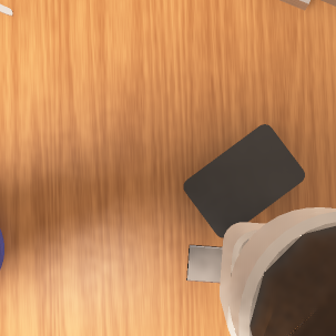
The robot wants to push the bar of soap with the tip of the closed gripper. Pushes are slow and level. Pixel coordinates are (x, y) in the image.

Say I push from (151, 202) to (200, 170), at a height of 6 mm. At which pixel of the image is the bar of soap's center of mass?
(242, 181)

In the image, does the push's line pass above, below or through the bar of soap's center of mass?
Above it

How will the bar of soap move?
It slides, and turns clockwise by about 15° (seen from above).
